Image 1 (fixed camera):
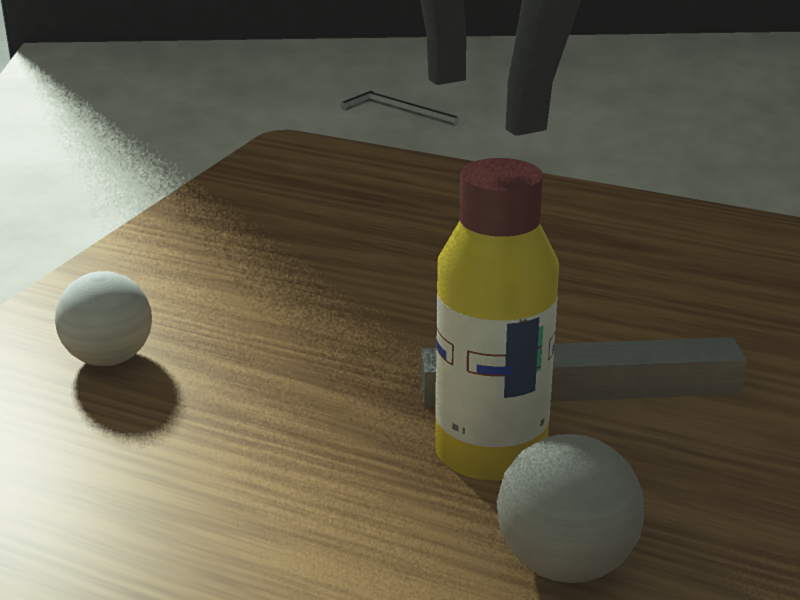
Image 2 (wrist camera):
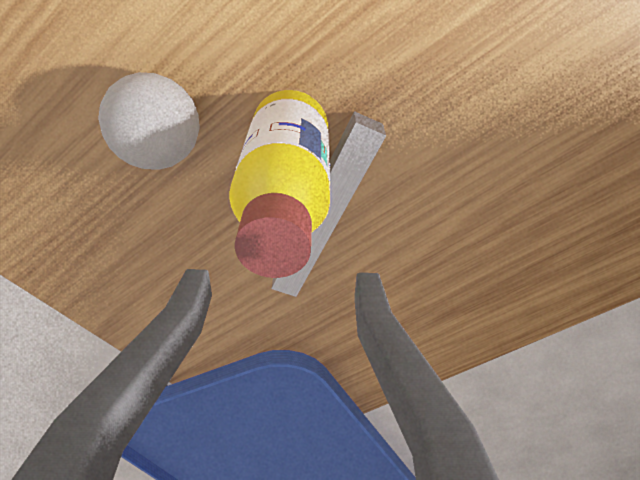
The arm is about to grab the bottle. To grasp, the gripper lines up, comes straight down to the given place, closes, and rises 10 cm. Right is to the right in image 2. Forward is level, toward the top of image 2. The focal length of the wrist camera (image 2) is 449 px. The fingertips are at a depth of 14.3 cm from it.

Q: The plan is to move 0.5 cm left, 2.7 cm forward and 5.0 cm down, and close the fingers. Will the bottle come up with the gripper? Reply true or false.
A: false

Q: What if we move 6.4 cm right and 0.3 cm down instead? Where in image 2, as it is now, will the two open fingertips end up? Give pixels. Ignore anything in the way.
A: [410, 277] and [552, 280]

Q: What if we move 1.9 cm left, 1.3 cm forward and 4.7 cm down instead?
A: [179, 177] and [299, 179]
